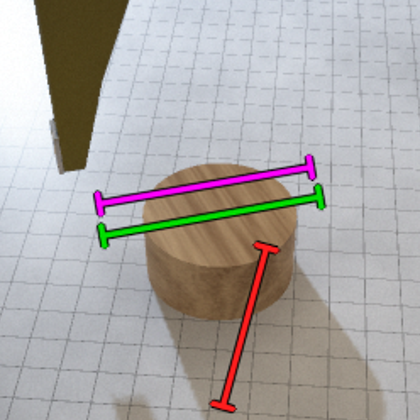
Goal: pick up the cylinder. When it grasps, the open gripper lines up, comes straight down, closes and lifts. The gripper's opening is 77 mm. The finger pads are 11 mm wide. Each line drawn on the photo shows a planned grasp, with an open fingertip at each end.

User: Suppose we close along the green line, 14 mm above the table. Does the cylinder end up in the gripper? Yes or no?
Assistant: Yes
